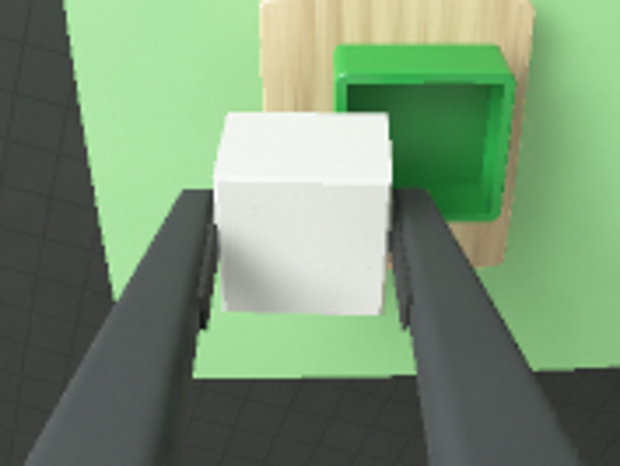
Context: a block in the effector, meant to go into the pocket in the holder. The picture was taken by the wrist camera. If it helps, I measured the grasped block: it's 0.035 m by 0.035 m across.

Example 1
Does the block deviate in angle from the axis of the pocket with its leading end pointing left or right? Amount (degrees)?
2° right
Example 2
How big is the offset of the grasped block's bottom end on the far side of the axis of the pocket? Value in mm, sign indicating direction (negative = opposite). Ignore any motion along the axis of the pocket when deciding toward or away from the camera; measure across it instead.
0.9
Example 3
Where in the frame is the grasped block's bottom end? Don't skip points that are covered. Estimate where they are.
[307, 178]
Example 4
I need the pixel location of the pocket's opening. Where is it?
[422, 152]
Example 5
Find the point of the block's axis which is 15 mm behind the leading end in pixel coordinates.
[305, 215]
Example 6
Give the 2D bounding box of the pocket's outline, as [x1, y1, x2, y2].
[345, 83, 505, 216]
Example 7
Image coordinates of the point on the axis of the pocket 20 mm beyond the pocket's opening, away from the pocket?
[433, 199]
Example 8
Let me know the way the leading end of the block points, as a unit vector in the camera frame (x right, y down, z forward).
[0.04, -0.58, 0.82]
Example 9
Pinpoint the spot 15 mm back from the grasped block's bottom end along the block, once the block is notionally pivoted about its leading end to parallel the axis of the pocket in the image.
[307, 215]
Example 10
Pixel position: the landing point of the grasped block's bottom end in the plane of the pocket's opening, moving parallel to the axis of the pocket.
[307, 168]
